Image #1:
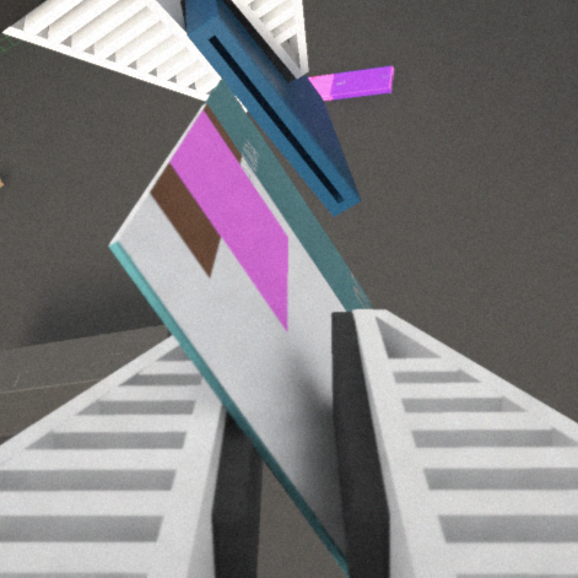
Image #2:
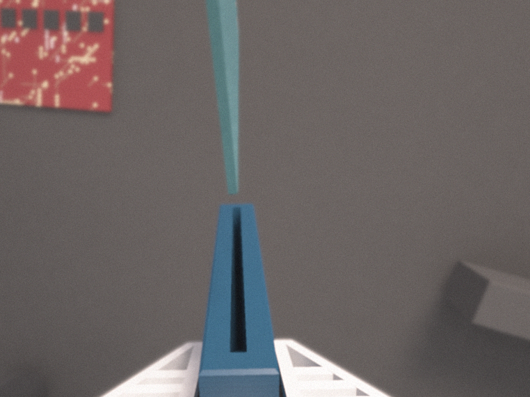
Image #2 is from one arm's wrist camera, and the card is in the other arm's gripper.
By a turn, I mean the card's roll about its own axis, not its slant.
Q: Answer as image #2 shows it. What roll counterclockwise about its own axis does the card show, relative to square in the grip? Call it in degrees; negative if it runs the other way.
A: 30.9
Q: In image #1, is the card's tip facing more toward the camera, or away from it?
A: Away
